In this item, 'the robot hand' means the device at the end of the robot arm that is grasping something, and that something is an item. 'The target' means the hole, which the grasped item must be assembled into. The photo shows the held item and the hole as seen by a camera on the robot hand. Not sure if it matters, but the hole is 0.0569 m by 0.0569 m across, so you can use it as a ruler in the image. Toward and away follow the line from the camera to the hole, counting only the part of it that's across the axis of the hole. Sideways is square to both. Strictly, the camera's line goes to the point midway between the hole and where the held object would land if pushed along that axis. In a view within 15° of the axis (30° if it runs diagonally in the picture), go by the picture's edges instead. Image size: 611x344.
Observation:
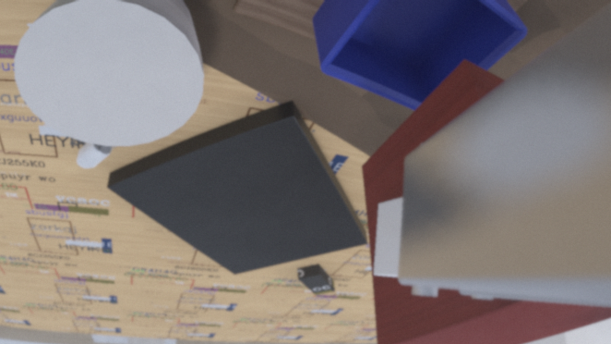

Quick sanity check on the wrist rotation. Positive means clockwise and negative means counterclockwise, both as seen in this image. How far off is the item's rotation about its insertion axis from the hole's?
-6°

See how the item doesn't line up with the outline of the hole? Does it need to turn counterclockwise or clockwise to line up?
clockwise

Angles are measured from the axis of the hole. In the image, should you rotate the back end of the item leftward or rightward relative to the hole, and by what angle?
Rightward, 4°

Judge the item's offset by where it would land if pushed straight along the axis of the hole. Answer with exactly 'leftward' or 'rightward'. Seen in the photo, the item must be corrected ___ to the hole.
leftward

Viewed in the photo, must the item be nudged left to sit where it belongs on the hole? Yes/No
Yes

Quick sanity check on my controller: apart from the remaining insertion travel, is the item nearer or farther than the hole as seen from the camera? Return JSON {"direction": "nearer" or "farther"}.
{"direction": "farther"}

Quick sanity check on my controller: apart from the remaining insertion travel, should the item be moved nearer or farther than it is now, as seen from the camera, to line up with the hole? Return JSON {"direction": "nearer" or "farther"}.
{"direction": "nearer"}
